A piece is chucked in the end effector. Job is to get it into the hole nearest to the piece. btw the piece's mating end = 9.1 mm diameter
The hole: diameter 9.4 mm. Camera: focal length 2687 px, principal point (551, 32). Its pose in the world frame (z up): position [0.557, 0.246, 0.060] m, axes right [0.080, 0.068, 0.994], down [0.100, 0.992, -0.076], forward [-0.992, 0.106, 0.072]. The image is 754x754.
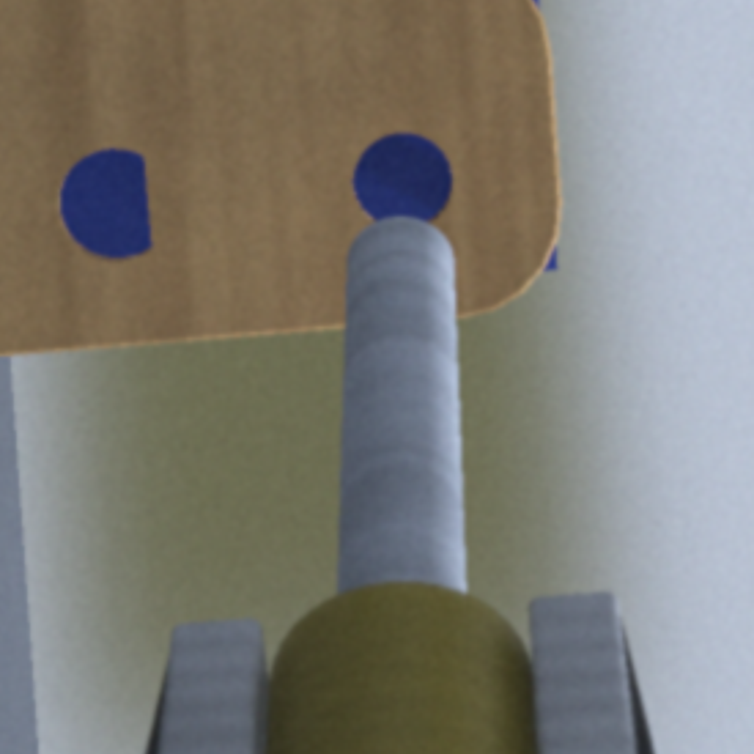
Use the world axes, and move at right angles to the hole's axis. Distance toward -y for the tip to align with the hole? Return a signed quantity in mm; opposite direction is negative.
3.2
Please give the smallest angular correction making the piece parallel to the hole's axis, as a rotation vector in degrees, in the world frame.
[0, -3, -21]
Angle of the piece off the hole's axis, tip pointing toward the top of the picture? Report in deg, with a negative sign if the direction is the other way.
21
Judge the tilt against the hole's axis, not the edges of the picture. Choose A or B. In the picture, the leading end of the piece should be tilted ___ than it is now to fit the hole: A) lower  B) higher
A
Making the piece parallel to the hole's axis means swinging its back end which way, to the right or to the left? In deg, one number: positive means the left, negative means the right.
-1
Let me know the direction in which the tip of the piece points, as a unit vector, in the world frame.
[-0.93, -0.36, 0.05]
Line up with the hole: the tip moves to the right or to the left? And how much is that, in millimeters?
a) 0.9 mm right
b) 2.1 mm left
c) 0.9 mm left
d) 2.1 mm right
a
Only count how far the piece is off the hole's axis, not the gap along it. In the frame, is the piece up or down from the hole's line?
It's down from the line in the frame.
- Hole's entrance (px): (403, 182)
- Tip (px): (400, 262)
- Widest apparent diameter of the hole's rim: 100 px
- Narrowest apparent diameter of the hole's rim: 98 px
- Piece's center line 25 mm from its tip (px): (400, 434)
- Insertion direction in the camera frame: [-0.08, -0.10, 0.99]
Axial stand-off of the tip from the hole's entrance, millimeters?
Unclear when looking along the axis: probably 14 to 40 mm. A side view would help.
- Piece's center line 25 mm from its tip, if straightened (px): (407, 323)
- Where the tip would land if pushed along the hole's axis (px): (394, 216)
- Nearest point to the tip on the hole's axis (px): (409, 224)
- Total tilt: 21 degrees
